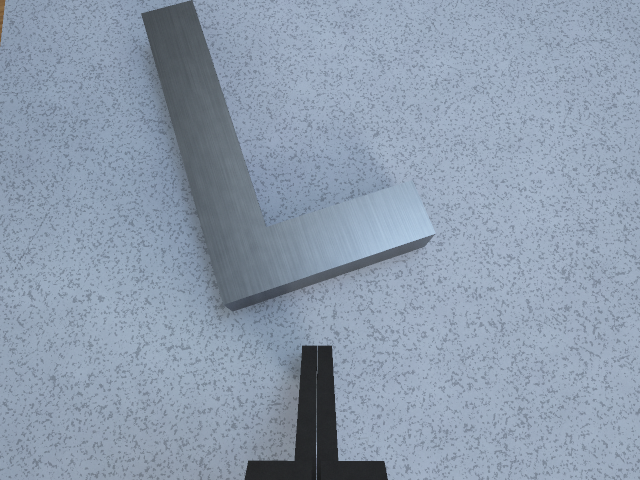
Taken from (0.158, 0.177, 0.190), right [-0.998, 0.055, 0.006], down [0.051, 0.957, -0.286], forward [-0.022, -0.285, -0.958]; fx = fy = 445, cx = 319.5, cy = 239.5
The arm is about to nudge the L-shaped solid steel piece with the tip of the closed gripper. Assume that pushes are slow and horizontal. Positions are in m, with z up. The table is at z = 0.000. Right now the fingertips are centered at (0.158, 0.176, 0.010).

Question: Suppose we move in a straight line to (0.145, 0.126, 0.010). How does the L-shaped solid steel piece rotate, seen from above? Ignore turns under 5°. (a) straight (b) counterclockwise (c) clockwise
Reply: b

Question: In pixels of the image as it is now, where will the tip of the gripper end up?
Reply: (342, 244)

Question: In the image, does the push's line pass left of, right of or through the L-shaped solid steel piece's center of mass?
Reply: Right of it
